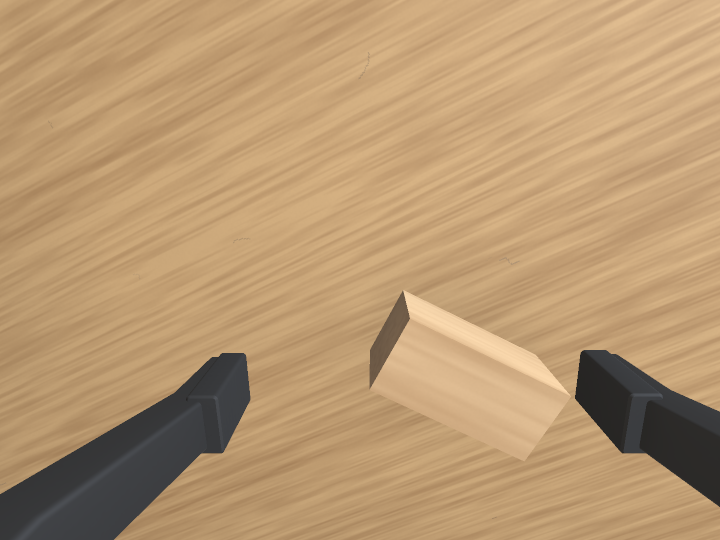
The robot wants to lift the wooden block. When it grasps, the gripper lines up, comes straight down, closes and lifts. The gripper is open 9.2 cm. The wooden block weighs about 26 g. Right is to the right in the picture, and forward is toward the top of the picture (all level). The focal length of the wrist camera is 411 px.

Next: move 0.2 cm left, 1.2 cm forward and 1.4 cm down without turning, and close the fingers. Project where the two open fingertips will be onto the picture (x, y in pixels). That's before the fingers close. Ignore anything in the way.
[253, 319] and [553, 316]

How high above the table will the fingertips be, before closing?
2.5 cm

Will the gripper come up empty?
Yes

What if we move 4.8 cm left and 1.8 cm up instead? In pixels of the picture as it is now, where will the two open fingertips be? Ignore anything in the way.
[34, 409] and [409, 408]

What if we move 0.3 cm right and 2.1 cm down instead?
[275, 345] and [554, 343]

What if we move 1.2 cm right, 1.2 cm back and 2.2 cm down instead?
[303, 377] and [575, 375]

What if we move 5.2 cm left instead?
[71, 374] and [390, 372]
